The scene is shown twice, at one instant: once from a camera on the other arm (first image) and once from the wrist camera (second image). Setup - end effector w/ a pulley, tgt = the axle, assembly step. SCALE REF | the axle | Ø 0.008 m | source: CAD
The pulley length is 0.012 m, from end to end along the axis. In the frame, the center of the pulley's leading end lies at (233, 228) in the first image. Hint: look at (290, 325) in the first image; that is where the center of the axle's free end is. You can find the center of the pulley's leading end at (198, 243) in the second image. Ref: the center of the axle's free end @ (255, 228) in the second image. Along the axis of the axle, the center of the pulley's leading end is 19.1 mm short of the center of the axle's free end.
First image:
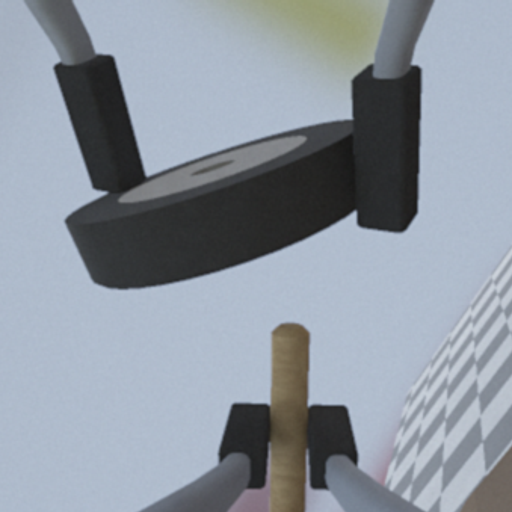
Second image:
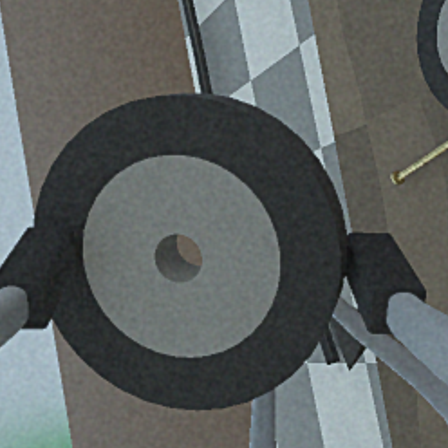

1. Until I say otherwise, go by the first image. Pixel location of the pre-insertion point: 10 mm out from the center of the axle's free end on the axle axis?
(291, 277)
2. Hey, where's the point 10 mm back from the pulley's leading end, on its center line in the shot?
(216, 178)
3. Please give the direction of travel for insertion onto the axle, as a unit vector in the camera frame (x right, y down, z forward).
[-0.02, 0.95, 0.31]
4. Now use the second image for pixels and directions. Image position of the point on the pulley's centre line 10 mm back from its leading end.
(181, 255)
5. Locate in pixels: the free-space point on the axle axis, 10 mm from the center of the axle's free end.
(255, 226)
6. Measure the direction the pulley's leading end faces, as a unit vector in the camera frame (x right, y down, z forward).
[0.25, -0.18, 0.95]
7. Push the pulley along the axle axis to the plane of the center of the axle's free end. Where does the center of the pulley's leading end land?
(205, 245)
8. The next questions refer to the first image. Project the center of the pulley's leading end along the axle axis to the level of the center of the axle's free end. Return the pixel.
(234, 322)
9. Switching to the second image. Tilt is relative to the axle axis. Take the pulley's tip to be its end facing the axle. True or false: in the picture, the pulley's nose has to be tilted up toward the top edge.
False
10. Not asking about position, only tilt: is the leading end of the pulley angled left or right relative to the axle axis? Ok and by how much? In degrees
Right, 12.9°
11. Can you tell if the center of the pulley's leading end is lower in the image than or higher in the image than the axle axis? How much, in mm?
Lower, 4 mm
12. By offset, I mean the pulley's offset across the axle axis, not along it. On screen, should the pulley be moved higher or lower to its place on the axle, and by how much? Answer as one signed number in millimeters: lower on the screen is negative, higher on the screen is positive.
+4 mm
